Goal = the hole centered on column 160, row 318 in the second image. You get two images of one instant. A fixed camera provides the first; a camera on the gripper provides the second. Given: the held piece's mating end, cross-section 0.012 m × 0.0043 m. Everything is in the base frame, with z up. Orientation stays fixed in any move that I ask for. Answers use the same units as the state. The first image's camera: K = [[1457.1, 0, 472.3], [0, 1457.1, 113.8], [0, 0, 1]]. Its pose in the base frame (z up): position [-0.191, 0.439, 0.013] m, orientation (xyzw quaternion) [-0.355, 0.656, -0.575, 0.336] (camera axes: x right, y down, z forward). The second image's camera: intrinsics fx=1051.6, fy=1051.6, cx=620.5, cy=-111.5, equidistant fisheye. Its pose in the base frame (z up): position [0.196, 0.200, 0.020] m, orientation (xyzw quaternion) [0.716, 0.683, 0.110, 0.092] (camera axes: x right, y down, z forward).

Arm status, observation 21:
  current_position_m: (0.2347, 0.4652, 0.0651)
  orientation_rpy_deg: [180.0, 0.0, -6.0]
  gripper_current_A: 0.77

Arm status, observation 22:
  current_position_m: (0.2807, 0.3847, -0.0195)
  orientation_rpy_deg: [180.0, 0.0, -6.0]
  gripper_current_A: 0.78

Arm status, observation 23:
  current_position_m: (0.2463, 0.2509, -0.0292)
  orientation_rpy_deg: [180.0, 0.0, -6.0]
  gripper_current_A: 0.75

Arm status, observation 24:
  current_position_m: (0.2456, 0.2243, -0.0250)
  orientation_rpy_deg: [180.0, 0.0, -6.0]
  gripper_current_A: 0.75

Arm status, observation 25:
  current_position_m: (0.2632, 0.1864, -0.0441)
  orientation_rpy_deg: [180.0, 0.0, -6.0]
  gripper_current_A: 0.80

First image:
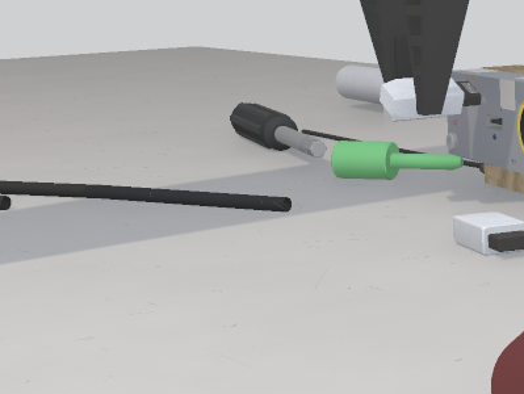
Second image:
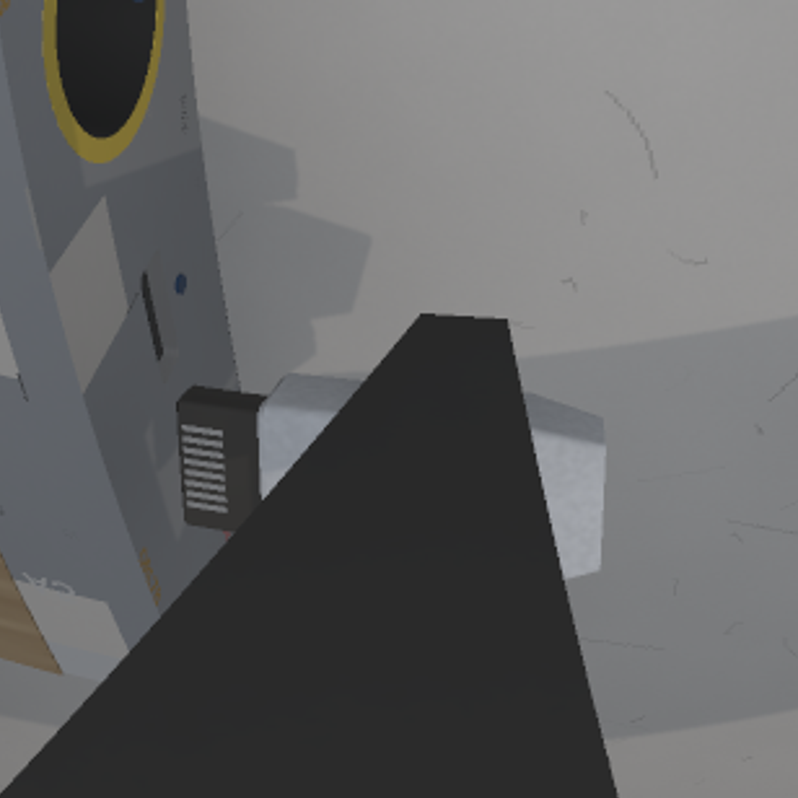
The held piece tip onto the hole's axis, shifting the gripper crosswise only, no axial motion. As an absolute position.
(0.2573, 0.1870, -0.0548)
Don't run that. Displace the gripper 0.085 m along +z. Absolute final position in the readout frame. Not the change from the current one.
(0.2632, 0.1864, 0.0409)
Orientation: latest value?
[180.0, 0.0, -6.0]
